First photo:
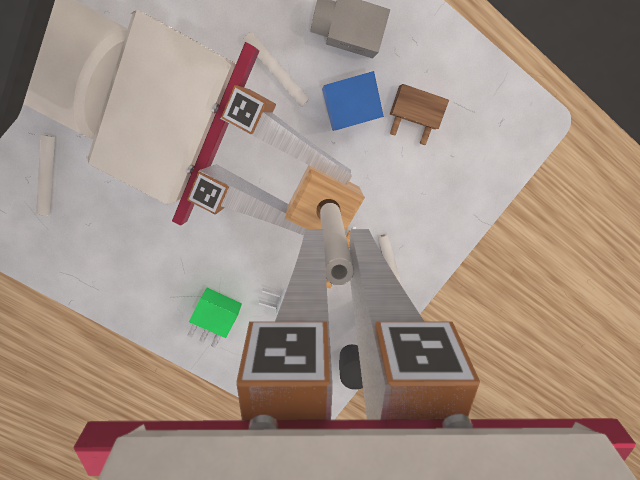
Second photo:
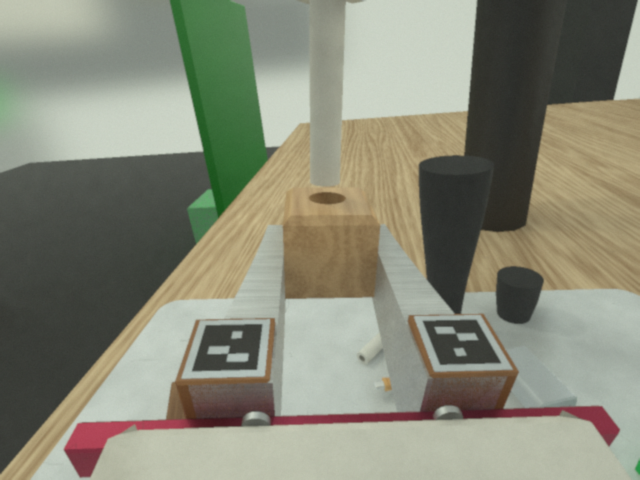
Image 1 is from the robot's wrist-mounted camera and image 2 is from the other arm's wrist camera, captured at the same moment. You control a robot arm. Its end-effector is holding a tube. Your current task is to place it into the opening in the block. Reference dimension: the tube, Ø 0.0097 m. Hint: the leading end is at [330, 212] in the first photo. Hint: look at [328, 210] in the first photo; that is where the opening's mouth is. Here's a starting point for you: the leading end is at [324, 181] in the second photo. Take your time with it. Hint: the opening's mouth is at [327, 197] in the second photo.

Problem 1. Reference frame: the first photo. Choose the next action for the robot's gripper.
It's lined up and straight, so guide it straight in.
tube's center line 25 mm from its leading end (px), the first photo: [332, 229]
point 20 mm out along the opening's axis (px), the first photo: [330, 223]
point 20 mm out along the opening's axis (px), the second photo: [328, 136]
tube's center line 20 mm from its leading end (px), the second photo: [325, 117]
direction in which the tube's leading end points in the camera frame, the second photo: [-0.01, 0.90, 0.43]
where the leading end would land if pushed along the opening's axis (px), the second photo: [324, 197]
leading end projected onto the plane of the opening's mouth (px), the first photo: [329, 209]
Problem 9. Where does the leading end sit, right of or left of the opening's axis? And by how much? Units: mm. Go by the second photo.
0.9 mm left
